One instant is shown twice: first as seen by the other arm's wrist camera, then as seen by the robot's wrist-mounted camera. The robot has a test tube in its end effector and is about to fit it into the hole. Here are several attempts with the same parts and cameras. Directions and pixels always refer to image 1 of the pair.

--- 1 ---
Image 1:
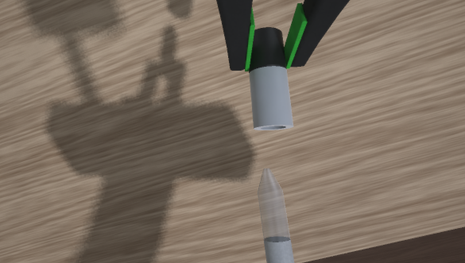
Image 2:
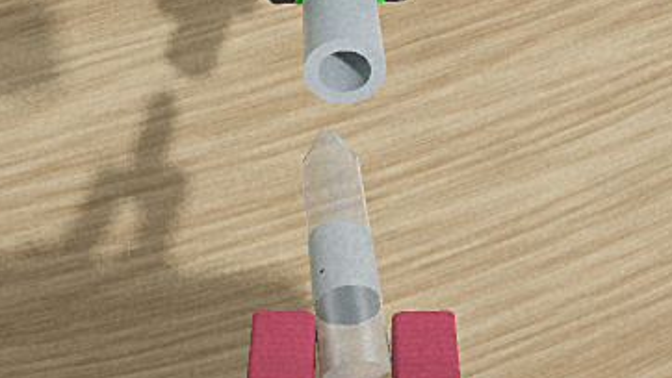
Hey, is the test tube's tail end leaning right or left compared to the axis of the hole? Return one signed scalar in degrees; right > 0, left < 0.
3

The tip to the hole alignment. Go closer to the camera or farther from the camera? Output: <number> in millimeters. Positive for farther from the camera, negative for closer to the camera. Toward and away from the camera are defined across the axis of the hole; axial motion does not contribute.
-0.5

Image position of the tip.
(266, 168)

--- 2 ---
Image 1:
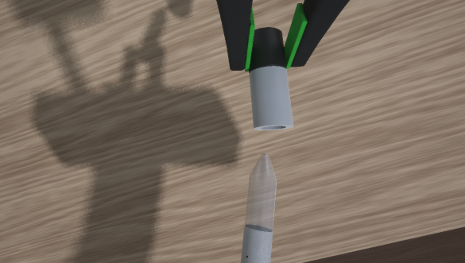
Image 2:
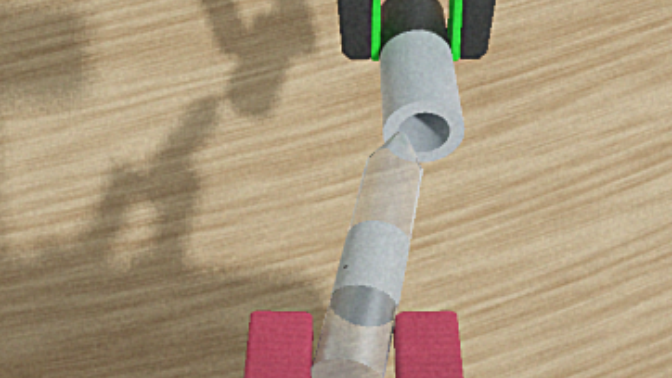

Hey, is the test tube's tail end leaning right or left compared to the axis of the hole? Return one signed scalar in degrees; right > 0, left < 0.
-10

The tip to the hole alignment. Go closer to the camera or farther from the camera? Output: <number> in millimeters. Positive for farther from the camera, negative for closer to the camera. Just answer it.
9.5

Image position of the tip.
(265, 154)

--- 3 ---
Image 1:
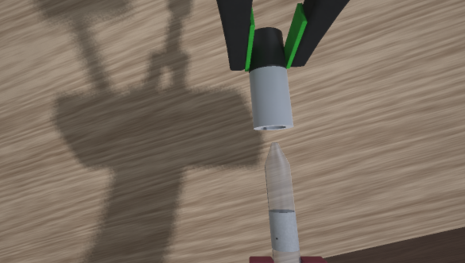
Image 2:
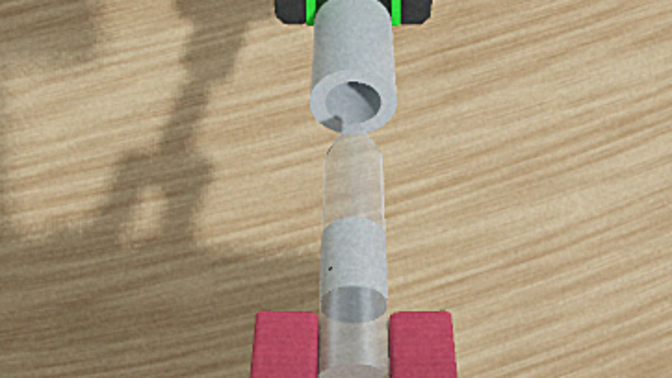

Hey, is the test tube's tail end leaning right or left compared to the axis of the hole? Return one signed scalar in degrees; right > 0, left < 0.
0

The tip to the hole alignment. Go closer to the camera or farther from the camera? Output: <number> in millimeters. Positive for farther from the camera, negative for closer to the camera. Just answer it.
0.0

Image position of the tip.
(274, 142)

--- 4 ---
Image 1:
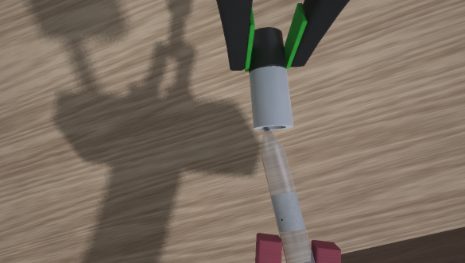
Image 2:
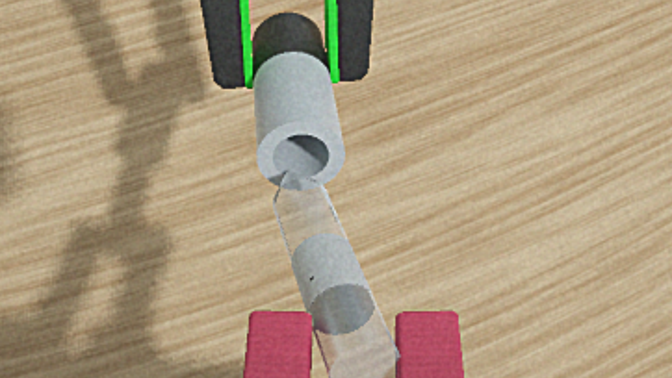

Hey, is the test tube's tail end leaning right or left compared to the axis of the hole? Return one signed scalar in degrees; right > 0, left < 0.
8

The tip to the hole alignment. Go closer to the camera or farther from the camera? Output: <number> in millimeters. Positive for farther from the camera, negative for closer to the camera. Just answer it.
-3.8

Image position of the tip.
(267, 130)

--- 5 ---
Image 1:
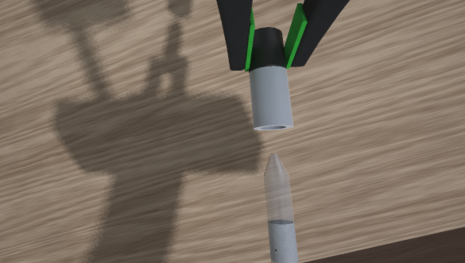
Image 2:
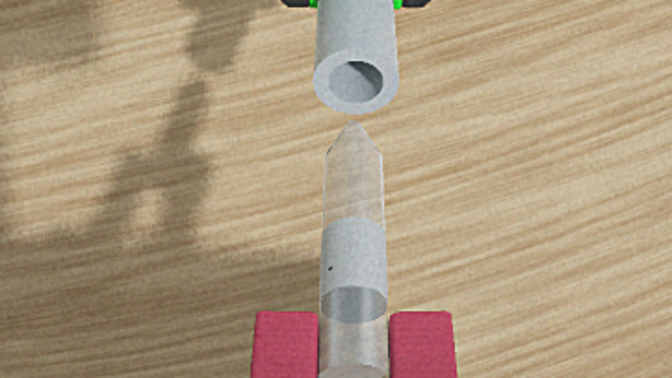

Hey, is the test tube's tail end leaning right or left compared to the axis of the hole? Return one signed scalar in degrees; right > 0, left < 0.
0

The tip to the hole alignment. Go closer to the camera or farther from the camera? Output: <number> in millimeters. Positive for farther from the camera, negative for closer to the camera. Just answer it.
-1.5

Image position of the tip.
(273, 153)
